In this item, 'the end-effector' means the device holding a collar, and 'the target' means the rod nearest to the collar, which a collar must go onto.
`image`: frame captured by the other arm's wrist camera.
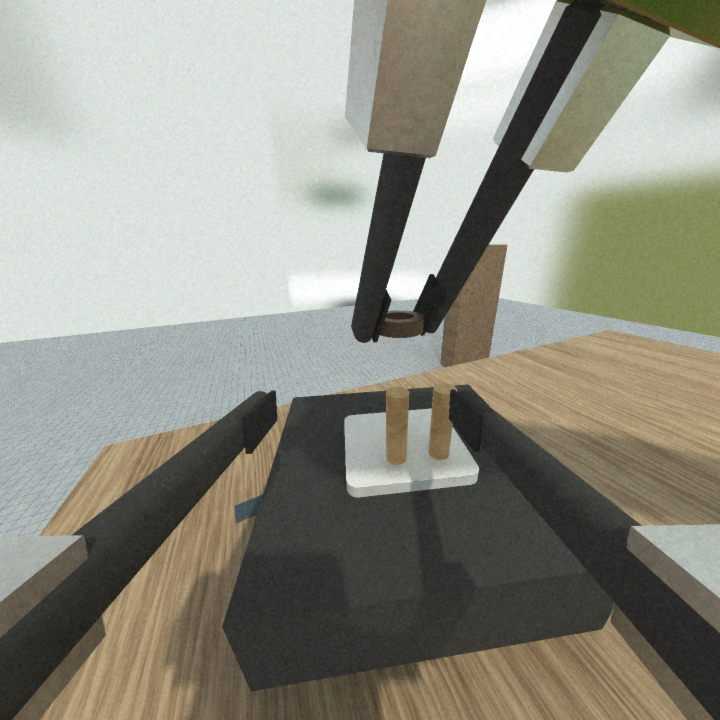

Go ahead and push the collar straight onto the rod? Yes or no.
Yes. It's lined up and straight, so slide it straight on.
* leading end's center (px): (398, 330)
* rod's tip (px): (397, 392)
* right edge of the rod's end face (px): (409, 392)
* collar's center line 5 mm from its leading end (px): (398, 321)
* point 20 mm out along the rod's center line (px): (398, 362)
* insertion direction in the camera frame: [0.02, 0.93, 0.38]
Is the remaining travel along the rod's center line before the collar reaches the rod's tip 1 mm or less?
no
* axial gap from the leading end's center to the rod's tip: 39 mm
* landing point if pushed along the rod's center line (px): (397, 391)
